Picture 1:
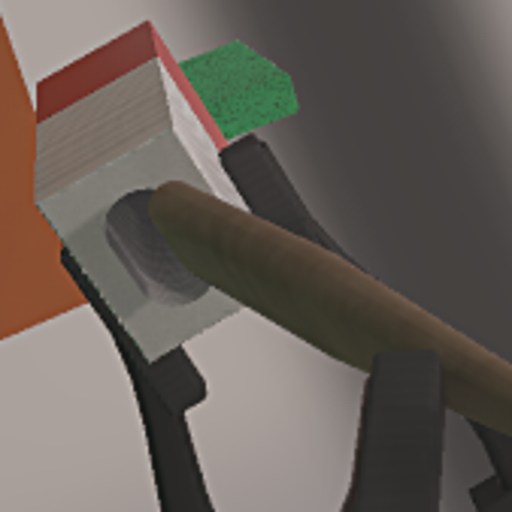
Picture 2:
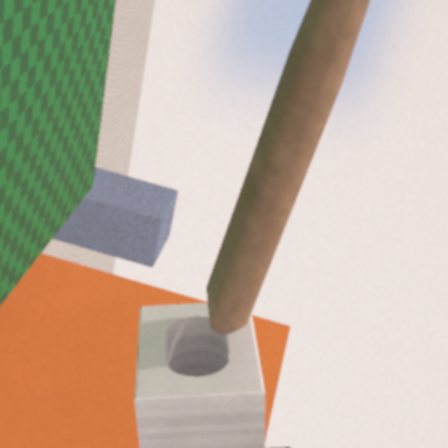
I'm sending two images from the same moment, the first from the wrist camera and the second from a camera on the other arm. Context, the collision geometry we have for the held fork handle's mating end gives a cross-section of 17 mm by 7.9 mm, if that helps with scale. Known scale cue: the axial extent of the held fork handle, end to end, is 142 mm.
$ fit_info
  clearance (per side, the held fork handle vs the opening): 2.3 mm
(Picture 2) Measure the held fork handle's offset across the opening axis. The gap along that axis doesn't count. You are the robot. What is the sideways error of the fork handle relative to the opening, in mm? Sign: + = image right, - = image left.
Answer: +5.0 mm
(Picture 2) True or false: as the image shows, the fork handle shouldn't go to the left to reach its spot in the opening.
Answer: False
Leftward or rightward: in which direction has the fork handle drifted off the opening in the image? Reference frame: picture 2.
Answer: Rightward
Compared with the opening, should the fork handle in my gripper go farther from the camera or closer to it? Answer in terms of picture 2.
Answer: It should go closer to the camera.
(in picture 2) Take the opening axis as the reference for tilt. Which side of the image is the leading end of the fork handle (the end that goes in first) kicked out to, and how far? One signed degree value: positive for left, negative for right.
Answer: 19.6°
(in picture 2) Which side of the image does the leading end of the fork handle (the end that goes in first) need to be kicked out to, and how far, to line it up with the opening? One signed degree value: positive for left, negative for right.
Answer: -19.6°
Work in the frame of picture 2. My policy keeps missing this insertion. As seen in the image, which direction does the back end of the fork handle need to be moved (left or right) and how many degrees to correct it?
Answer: Left, 19.6 degrees
